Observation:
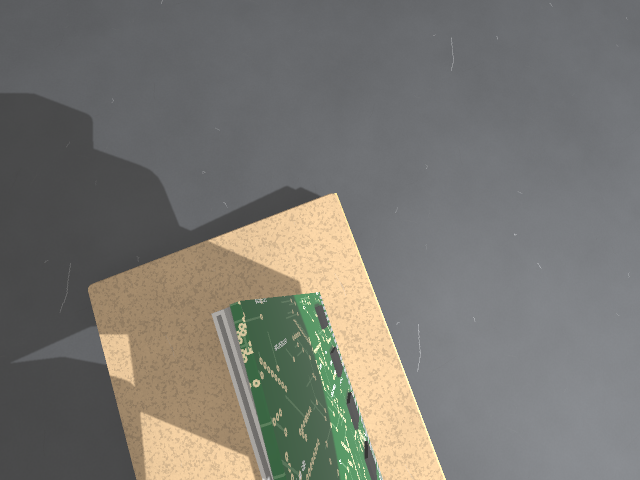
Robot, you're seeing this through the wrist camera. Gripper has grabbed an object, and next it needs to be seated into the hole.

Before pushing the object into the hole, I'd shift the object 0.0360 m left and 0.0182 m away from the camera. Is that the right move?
No. Swing the object's tail end 6.3° right and 4.3° away from the camera, pivoting on its leading end. Then make that move, and push it straight in.

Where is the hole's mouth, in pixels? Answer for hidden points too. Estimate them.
(254, 430)

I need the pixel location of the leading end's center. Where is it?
(360, 418)

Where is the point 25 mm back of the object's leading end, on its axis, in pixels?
(358, 468)

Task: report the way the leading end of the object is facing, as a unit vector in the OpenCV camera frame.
[0.17, 0.18, 0.97]

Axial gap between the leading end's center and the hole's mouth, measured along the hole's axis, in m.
0.0066 m

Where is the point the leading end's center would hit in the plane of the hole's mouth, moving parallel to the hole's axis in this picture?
(358, 407)
